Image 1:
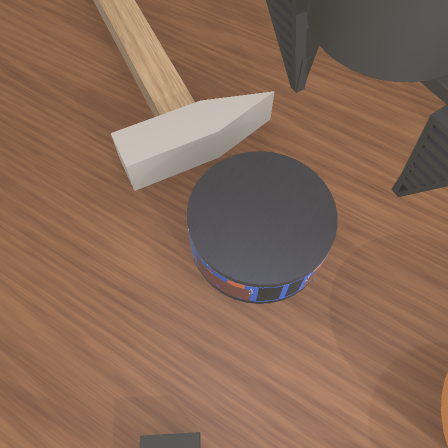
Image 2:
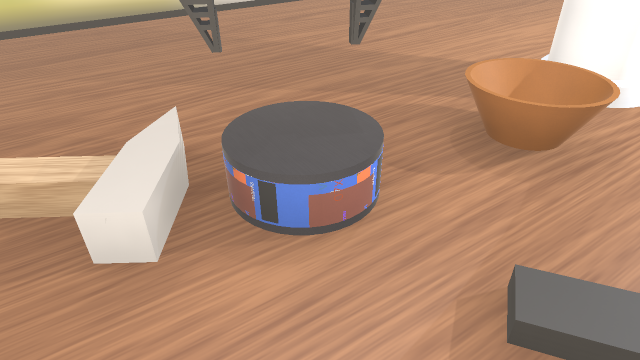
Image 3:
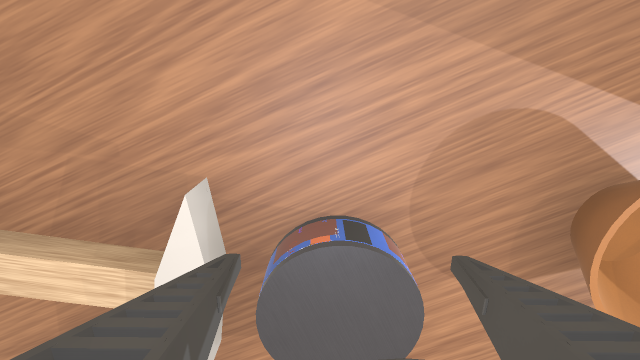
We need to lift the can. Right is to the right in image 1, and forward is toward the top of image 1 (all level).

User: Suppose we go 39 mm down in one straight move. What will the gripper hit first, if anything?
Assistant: Nothing
